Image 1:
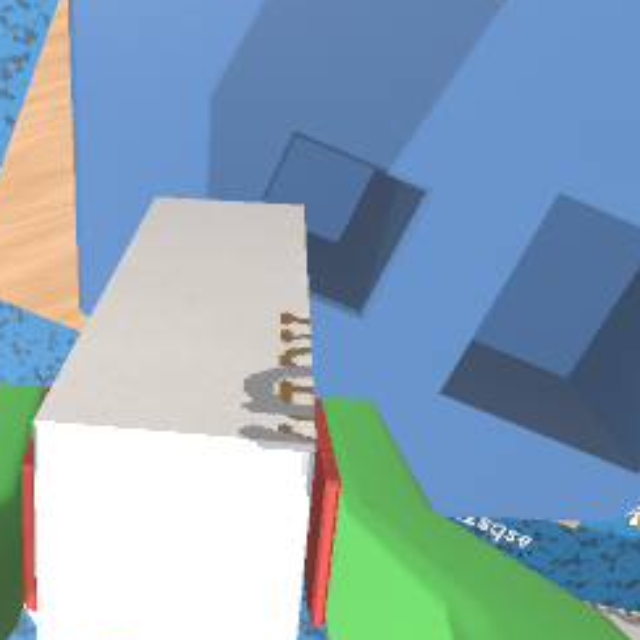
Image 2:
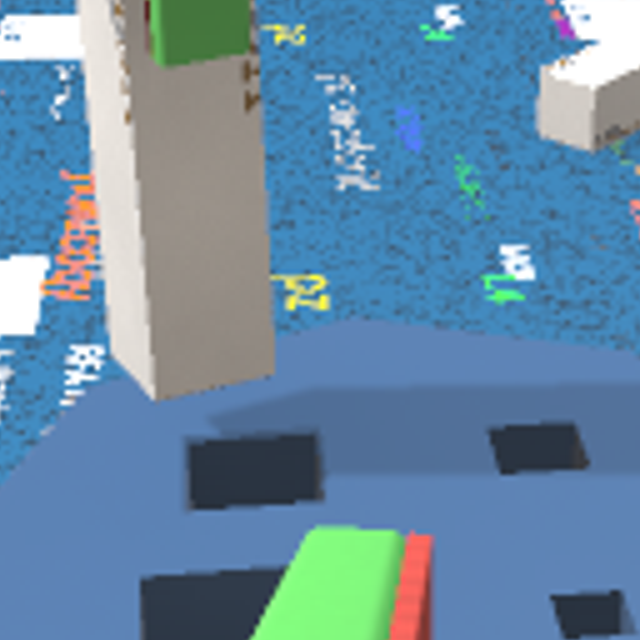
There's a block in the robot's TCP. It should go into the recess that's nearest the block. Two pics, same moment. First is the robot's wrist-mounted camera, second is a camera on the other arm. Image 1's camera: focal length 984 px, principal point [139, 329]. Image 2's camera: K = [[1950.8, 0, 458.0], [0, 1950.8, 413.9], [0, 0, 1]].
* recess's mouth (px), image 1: [330, 228]
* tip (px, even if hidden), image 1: [225, 270]
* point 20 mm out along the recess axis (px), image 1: [344, 269]
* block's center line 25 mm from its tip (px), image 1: [213, 329]
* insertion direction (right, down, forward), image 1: [0.08, -0.38, 0.92]
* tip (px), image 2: [192, 365]
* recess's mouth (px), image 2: [254, 467]
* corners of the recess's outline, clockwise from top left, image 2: [186, 438], [315, 429], [325, 498], [188, 508]
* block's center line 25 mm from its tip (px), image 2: [182, 229]
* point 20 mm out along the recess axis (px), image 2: [247, 364]
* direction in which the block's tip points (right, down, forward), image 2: [0.01, 0.89, 0.45]
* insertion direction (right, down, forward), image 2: [0.00, 0.86, 0.51]
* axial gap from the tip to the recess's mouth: 12.6 mm
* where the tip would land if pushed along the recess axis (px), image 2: [197, 428]
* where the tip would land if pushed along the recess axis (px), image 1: [225, 244]

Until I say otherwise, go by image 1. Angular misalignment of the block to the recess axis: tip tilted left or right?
right

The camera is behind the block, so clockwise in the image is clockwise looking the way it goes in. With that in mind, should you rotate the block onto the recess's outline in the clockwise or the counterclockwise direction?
Rotate it in the clockwise direction.

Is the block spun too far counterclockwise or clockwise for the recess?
Counterclockwise

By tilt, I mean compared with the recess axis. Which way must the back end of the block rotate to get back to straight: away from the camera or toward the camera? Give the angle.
Away from the camera, 2°

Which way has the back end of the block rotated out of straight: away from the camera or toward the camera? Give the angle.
Toward the camera, 2°
